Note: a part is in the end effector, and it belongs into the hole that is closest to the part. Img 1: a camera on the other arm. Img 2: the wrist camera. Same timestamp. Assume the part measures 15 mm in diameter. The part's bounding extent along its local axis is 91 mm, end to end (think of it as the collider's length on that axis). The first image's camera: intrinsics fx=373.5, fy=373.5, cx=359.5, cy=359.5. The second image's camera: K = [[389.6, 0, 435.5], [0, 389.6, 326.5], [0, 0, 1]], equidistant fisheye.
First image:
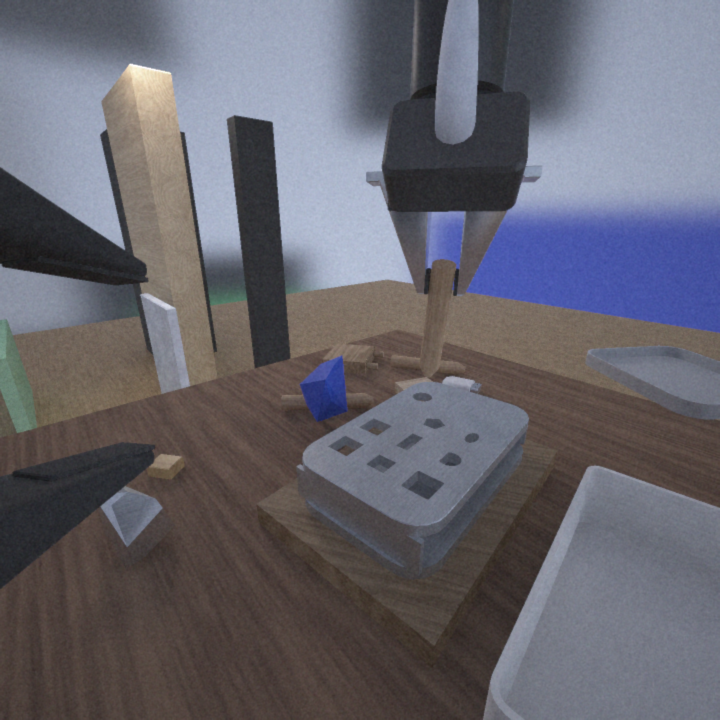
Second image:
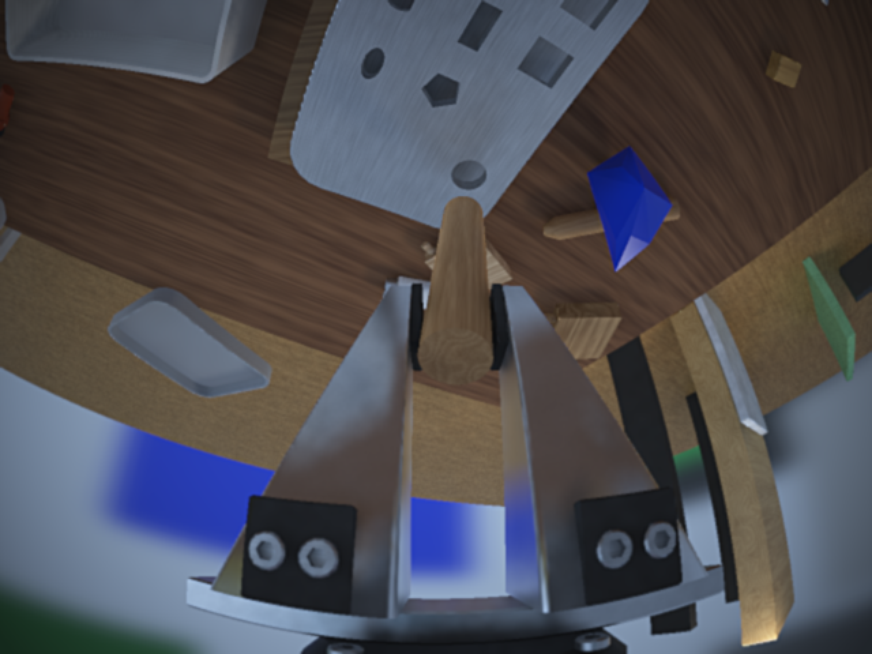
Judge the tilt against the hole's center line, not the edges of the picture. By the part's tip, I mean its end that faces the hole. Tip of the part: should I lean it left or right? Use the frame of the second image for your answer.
Left.
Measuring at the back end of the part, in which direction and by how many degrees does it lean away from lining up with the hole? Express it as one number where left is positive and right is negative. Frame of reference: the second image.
+2°
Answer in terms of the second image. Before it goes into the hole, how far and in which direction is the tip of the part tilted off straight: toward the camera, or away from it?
18° away from the camera
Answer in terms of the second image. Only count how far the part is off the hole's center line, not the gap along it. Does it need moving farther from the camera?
No.
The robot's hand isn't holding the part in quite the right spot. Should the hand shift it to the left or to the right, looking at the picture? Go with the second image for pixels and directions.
It should shift it to the right.
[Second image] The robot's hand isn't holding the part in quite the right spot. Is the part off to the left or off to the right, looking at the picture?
It's off to the left.
